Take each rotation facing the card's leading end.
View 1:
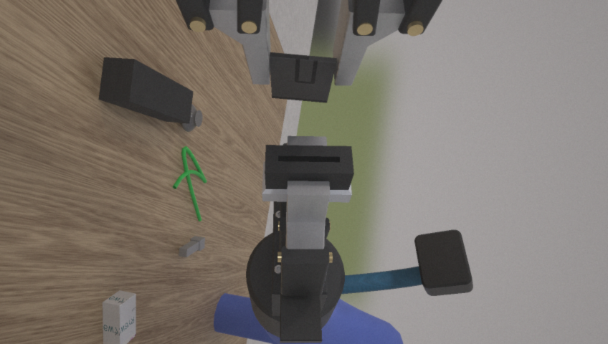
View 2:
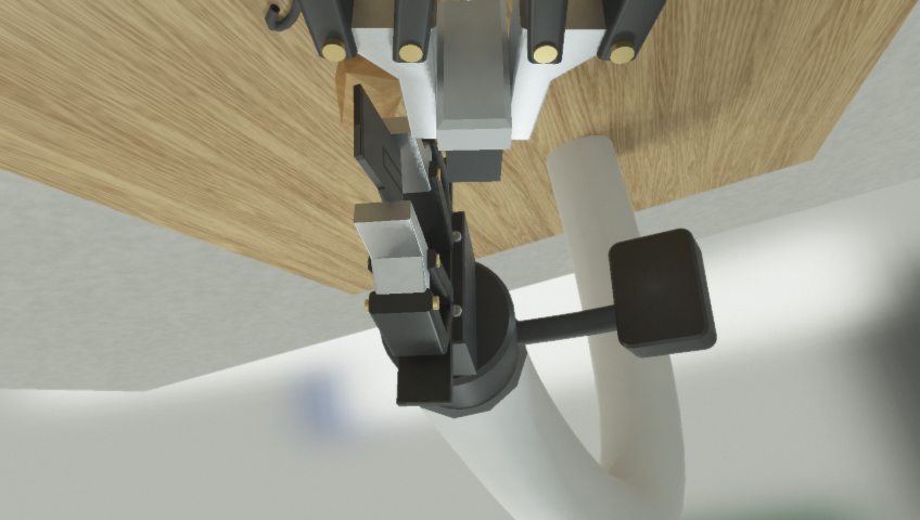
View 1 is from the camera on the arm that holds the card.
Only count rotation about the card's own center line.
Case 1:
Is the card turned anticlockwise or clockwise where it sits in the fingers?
Anticlockwise
